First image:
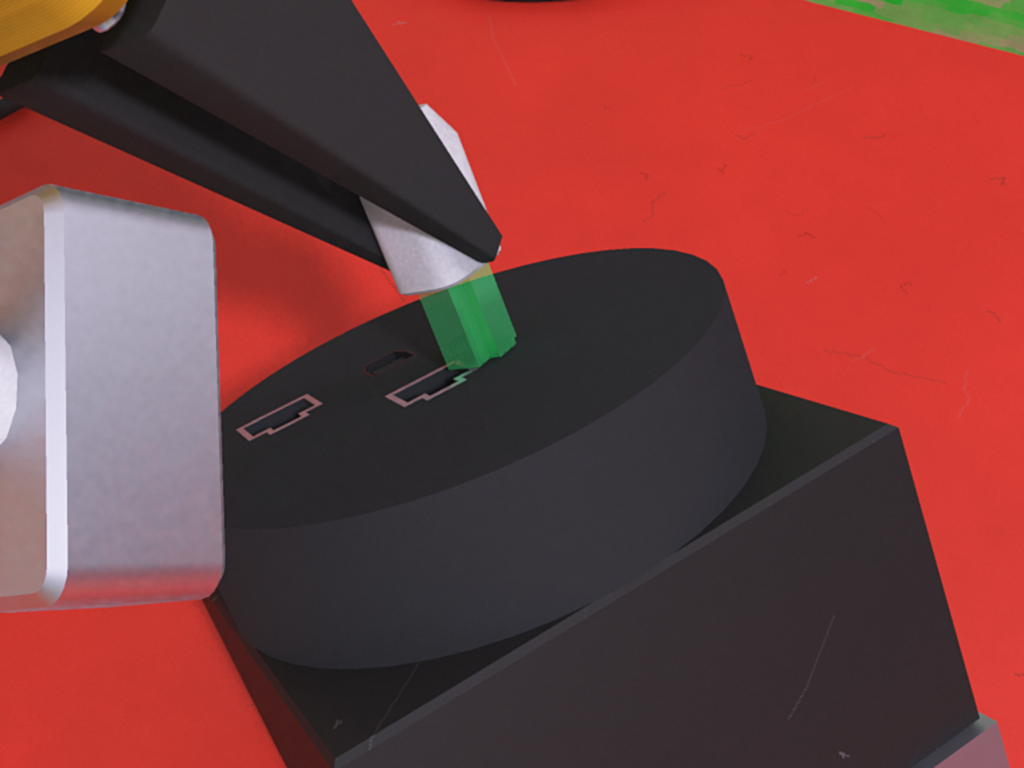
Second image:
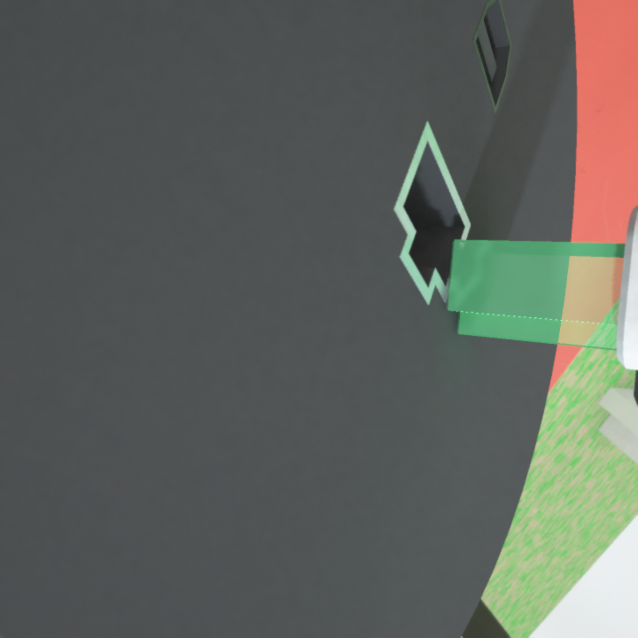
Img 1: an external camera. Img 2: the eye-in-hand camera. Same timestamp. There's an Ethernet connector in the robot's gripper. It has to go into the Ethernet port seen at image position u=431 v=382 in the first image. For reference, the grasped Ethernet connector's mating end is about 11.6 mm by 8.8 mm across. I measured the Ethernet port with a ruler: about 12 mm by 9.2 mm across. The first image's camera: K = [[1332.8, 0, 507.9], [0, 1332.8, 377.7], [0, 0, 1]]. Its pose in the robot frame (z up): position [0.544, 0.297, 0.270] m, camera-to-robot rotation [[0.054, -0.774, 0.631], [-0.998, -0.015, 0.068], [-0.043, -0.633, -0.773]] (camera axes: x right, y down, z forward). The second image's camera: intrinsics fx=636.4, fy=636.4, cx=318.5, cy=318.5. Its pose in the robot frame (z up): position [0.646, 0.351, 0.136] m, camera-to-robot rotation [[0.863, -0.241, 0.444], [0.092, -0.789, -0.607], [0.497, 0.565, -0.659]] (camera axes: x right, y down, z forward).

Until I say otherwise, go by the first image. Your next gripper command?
Roll the Ethernet connector 28.4° clockwise, as seen from its tail end. Move the Ethernet connector 9.9 mm to the left and 3.4 mm nearer to the camera. Then slide it straight in.
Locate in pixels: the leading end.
[483, 353]
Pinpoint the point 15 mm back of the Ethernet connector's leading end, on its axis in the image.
[451, 273]
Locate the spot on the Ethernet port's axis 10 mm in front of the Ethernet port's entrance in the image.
[409, 329]
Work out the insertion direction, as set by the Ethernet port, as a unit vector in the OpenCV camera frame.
[0.34, 0.88, 0.33]
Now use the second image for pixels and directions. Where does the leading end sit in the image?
[469, 279]
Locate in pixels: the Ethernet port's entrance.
[436, 217]
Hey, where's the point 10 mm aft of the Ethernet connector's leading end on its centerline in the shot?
[574, 285]
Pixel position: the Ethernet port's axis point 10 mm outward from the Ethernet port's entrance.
[553, 219]
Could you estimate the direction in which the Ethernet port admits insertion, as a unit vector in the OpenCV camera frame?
[-0.83, -0.10, 0.54]
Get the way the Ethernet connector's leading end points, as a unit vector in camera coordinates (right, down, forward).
[-0.84, -0.09, 0.54]
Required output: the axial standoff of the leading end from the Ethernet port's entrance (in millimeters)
0.2
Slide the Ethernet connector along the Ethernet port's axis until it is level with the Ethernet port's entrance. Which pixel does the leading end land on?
[467, 279]
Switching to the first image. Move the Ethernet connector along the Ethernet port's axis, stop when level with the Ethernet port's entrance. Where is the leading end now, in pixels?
[483, 354]
